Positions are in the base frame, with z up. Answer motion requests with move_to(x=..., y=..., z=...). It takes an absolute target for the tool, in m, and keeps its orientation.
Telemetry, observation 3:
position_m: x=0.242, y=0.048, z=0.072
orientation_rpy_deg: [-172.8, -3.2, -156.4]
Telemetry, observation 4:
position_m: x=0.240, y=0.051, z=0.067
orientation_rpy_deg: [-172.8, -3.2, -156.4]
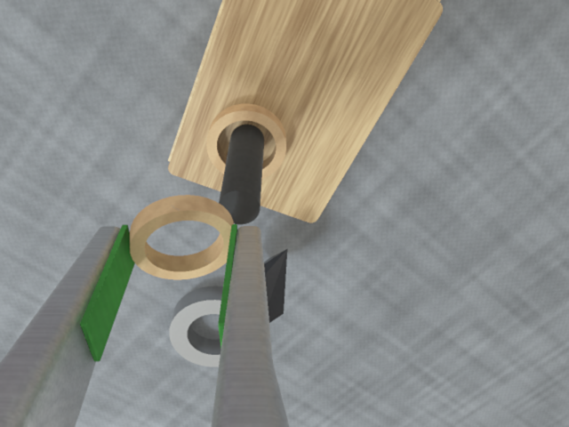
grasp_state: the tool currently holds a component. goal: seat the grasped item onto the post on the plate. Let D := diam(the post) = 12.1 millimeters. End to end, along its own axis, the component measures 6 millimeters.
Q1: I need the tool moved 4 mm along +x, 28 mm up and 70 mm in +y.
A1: move_to(x=0.244, y=0.121, z=0.095)
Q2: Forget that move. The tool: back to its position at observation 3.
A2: move_to(x=0.242, y=0.048, z=0.072)
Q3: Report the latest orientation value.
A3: [-172.8, -3.2, -156.4]
